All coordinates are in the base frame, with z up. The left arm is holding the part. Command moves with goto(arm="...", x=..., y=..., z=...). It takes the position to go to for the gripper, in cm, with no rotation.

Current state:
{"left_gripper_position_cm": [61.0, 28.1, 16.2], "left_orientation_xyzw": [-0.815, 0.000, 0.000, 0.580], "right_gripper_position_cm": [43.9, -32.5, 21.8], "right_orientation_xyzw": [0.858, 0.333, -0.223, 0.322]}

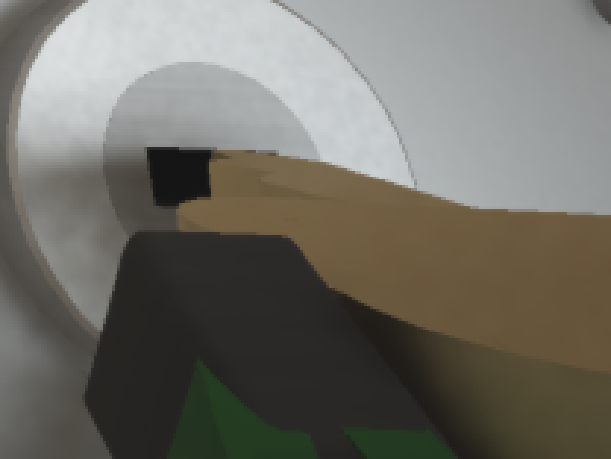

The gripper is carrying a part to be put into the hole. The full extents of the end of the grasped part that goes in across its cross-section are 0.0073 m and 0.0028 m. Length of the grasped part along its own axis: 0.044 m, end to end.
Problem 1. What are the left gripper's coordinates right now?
[61.0, 28.1, 16.2]

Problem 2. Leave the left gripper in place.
goto(arm="left", x=61.0, y=28.1, z=16.2)
